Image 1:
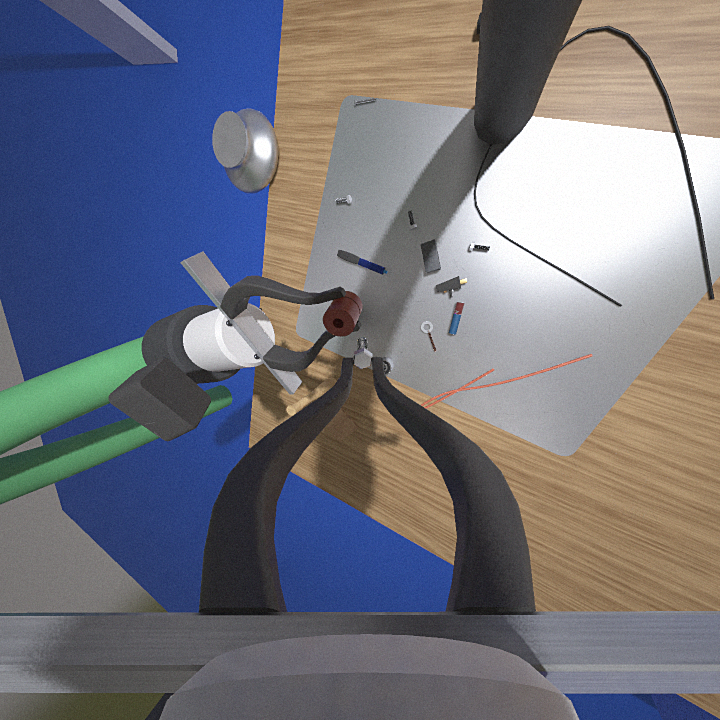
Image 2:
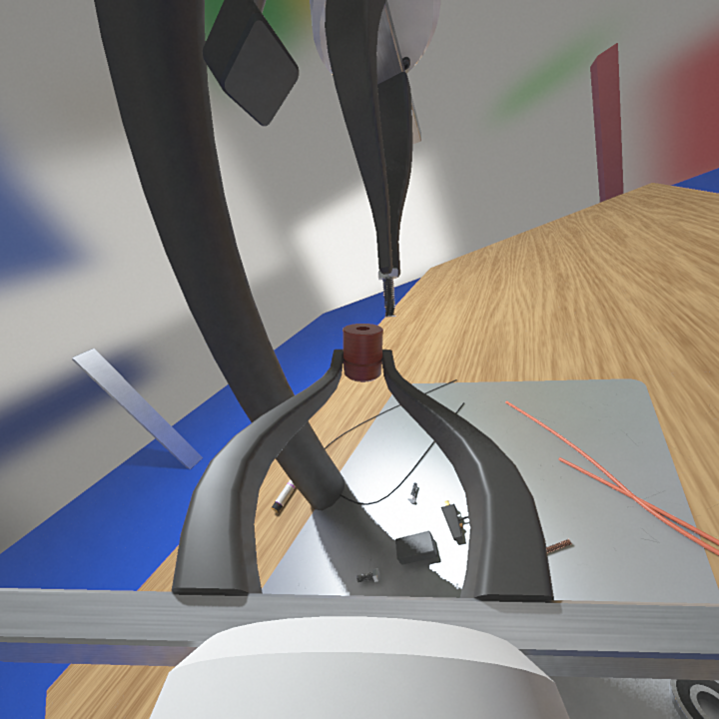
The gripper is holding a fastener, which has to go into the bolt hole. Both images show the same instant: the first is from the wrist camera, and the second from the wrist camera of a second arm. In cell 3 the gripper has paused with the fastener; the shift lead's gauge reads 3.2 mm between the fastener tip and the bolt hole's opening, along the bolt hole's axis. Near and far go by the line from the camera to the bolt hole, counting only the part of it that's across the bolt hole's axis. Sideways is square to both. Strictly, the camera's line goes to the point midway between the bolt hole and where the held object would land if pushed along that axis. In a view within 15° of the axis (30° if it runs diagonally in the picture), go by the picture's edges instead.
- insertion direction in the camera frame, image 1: [0.21, -0.64, 0.74]
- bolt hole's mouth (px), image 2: (363, 328)
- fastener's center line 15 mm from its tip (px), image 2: (388, 286)

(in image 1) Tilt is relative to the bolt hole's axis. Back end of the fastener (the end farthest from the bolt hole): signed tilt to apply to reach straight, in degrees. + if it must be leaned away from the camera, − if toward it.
15°

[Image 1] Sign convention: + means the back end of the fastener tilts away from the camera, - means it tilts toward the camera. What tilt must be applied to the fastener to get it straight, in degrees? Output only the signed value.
+15
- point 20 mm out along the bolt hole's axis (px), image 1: (327, 343)

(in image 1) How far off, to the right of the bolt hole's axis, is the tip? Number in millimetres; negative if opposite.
17

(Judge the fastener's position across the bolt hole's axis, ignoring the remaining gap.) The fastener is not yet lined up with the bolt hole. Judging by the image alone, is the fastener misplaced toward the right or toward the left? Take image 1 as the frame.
Toward the right
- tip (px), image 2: (390, 316)

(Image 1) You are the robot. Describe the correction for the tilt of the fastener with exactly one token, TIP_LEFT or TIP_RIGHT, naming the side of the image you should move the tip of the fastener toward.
TIP_RIGHT

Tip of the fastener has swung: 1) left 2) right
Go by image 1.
1
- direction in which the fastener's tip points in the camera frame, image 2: [0.08, 0.99, 0.13]
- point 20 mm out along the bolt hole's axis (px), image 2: (363, 284)
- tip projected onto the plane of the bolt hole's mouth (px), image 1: (363, 338)

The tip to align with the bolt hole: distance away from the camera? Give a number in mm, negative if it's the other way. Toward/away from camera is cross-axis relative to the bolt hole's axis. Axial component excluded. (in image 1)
-2

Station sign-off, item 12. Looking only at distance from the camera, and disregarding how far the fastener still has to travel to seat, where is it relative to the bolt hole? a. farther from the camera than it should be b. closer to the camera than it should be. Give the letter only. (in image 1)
a
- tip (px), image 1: (362, 341)
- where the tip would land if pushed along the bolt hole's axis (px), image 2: (390, 323)
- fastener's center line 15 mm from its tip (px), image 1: (362, 353)
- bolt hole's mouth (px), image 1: (338, 323)
